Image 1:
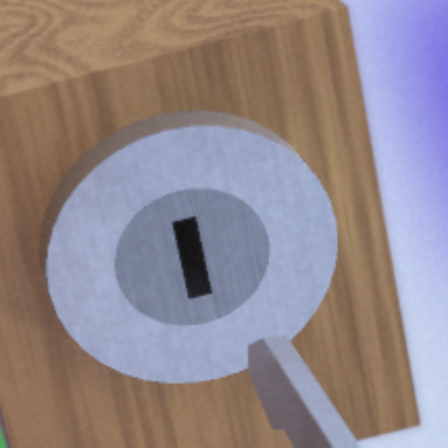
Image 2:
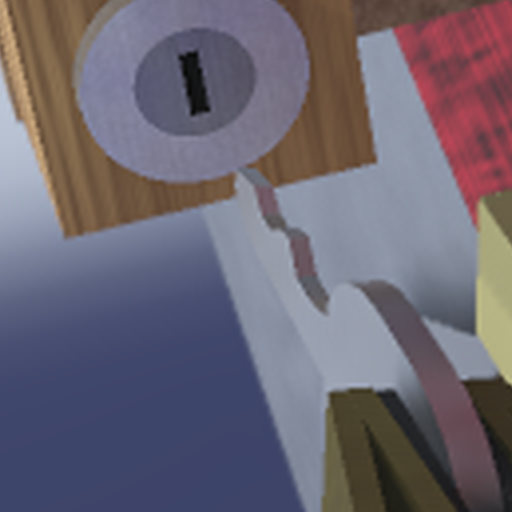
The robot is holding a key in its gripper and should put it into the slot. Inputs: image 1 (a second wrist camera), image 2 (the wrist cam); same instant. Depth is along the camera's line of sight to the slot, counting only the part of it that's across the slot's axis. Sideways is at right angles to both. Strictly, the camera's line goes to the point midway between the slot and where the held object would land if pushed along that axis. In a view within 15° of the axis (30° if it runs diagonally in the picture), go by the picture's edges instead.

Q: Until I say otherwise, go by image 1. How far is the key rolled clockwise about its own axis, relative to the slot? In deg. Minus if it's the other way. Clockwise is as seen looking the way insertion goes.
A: 11
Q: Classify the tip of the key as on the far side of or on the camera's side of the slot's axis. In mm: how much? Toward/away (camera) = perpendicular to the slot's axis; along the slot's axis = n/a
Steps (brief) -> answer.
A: Image 1: leading end at (259, 356), slot at (192, 257)
Image 2: leading end at (244, 177), slot at (194, 83)
Let g be the gap along the axis, d the offset away from image 1's camera, and s the offset to the right in image 1
s ≈ 0.6 mm
In image 1 it looks 8.8 mm out along the axis: 0.58 g + 0.81 d = 8.8
In image 2 it looks 9.9 mm out along the axis: 0.59 g - 0.81 d = 9.9
Solving: g = 16.0 mm, d = -0.6 mm
So: 0.6 mm to the camera's side
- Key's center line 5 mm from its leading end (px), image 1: (283, 395)
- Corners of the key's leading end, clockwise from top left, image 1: (248, 345), (271, 343), (270, 368), (247, 370)
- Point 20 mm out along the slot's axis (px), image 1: (274, 397)
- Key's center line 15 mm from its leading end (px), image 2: (302, 281)
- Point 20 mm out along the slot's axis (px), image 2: (261, 195)
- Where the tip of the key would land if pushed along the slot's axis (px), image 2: (192, 89)
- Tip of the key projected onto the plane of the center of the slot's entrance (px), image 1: (194, 249)
